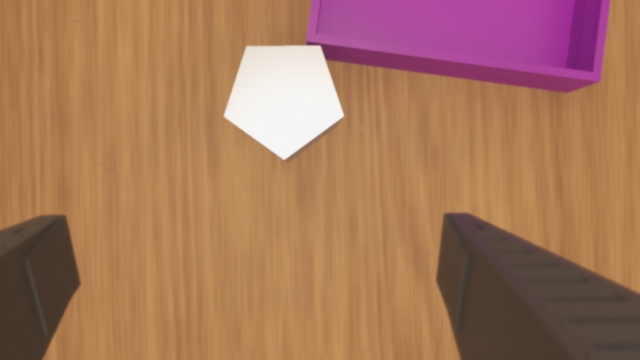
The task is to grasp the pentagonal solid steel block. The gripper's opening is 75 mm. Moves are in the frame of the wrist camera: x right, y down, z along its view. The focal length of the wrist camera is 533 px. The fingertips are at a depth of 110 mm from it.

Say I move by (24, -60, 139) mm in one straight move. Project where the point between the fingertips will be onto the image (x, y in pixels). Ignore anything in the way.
(343, 82)

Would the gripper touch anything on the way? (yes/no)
yes

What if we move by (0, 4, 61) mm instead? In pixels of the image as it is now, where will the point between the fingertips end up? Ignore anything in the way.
(280, 235)

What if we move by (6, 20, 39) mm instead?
(294, 302)

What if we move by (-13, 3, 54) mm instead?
(235, 234)

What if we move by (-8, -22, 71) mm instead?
(260, 155)

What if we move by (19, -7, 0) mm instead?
(352, 213)

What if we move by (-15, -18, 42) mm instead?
(223, 167)

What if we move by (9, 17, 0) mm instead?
(303, 333)

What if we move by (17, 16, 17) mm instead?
(338, 306)
